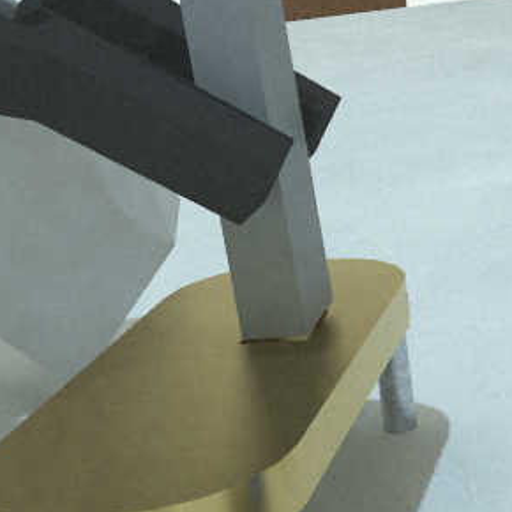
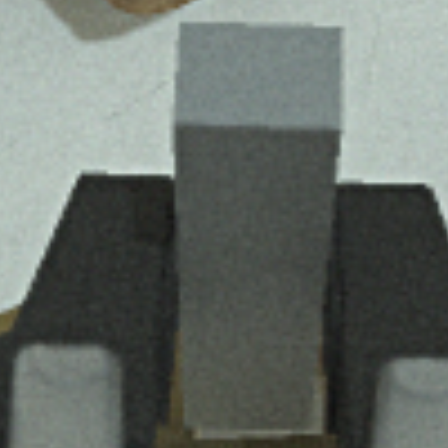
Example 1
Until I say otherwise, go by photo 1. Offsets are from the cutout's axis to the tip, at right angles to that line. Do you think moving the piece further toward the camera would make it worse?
No
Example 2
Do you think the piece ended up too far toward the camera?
No
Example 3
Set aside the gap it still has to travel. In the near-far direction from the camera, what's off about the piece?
It's too far from the camera.
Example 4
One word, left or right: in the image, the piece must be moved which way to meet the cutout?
left
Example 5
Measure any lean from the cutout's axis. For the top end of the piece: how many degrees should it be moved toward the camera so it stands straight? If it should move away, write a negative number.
-4°
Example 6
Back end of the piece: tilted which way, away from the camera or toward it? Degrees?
Toward the camera, 4°
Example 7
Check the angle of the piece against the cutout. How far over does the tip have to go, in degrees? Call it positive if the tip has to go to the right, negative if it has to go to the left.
-3°
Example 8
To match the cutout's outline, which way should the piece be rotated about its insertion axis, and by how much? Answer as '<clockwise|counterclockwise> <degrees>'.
counterclockwise 3
